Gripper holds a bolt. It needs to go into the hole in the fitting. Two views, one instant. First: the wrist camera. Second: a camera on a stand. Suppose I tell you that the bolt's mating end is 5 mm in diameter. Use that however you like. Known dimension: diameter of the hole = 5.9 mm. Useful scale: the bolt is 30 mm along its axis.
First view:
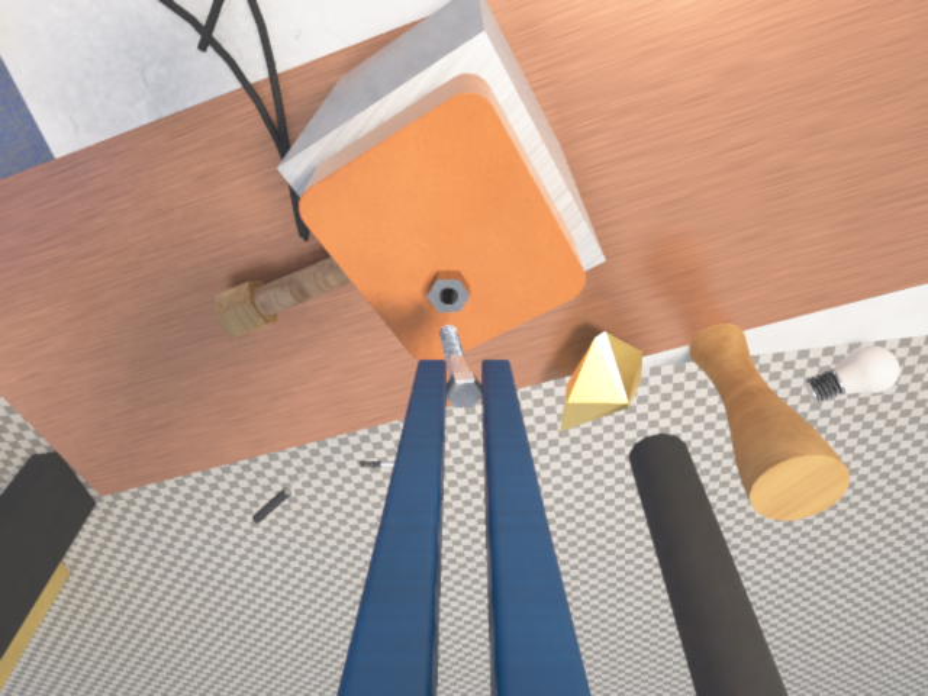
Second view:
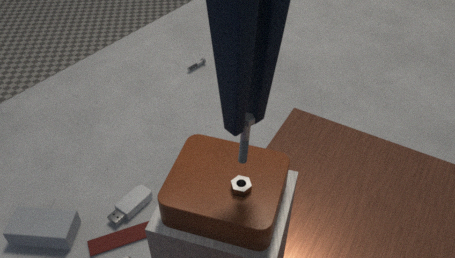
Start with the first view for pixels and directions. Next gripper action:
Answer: Tilt the bolt's rear end 9 degrees to the left and 5 degrees further from the camera, pivoting on its tip. Then guide it straight in.
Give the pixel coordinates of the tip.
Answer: [448, 332]
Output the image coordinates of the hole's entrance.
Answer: [448, 296]
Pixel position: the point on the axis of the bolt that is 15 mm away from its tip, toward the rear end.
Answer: [456, 361]
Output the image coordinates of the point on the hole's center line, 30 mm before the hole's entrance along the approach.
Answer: [446, 356]
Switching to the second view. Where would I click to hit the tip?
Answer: [242, 161]
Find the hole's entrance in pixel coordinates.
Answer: [241, 183]
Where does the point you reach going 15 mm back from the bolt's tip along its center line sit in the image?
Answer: [244, 139]
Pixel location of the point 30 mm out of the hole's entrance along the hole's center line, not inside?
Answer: [242, 147]
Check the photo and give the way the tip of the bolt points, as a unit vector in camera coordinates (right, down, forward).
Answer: [-0.06, 0.82, 0.57]
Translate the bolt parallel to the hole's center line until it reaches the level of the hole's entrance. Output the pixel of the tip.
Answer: [241, 183]
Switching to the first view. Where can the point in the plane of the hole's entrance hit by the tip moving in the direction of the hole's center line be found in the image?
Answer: [449, 296]
